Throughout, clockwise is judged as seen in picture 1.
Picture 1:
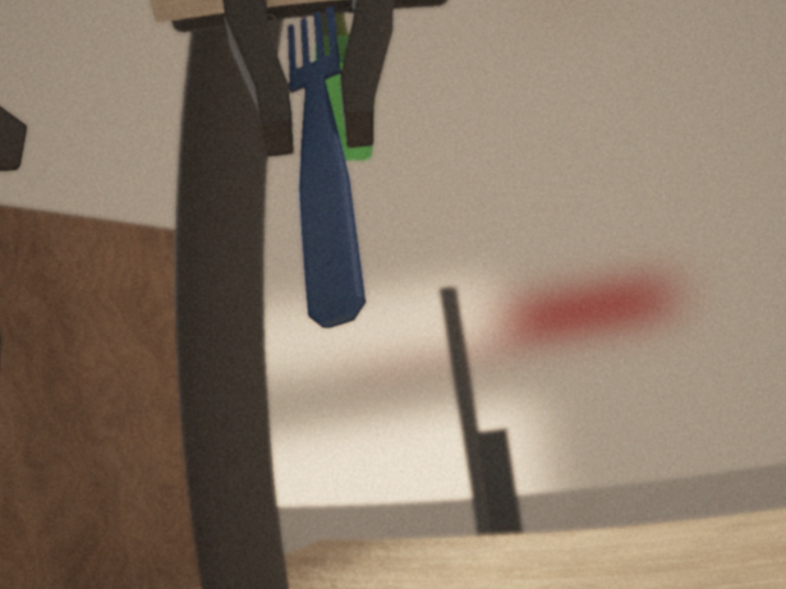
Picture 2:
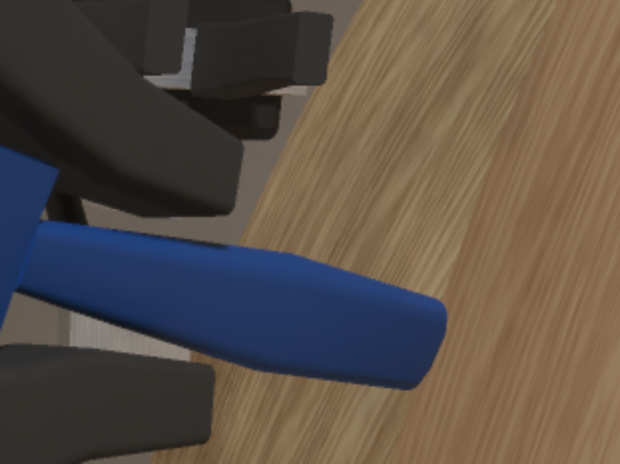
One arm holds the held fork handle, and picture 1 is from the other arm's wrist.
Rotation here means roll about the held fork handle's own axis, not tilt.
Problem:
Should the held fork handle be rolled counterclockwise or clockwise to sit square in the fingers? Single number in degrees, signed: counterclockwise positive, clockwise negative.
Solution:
-22
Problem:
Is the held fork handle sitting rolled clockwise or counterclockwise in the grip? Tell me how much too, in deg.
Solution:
22° counterclockwise
